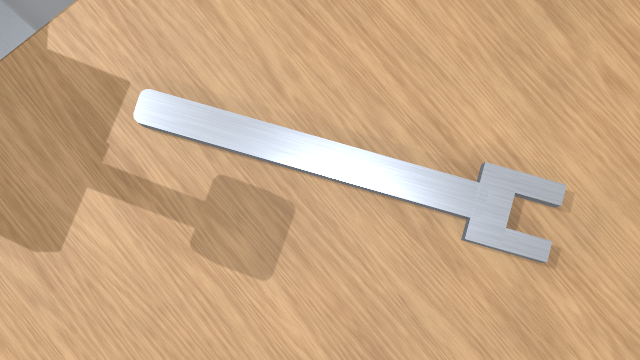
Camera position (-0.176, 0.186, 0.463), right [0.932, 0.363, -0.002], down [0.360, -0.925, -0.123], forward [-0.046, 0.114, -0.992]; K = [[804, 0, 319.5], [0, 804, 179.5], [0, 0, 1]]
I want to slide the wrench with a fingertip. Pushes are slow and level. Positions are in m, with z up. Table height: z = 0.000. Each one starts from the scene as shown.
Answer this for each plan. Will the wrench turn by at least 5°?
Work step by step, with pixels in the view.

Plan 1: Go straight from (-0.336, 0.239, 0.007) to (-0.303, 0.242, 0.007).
Center of mass: (363, 170)
Path: (97, 93) to (152, 109)
The line of the push goes through the center of mass.
That leaves almost no lever to turn it.
Answer: No

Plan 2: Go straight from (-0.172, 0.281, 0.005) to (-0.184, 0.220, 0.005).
Center of mass: (363, 170)
Path: (387, 127) to (329, 219)
Looking along the push, its line passes 0.001 m right of the center of mass.
That leaves almost no lever to turn it.
Answer: No

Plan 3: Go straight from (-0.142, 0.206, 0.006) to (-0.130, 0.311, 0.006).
Center of mass: (363, 170)
Path: (390, 268) to (472, 106)
Looking along the push, its line passes 0.039 m right of the center of mass.
Pushing on the right turns it counterclockwise.
Answer: Yes

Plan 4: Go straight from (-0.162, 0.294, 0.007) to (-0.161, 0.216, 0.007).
Center of mass: (363, 170)
Path: (411, 113) to (366, 239)
Looking along the push, its line passes 0.015 m left of the center of mass.
Pushing on the left turns it clockwise.
Answer: Yes

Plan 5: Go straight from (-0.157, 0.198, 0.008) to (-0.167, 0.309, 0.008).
Center of mass: (363, 170)
Path: (360, 271) to (412, 86)
Looking along the push, its line passes 0.014 m right of the center of mass.
Pushing on the right turns it counterclockwise.
Answer: Yes

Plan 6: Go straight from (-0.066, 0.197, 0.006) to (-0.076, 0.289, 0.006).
Center of mass: (363, 170)
Path: (510, 333) to (548, 175)
Looking along the push, its line passes 0.103 m right of the center of mass.
Pushing on the right turns it counterclockwise.
Answer: Yes
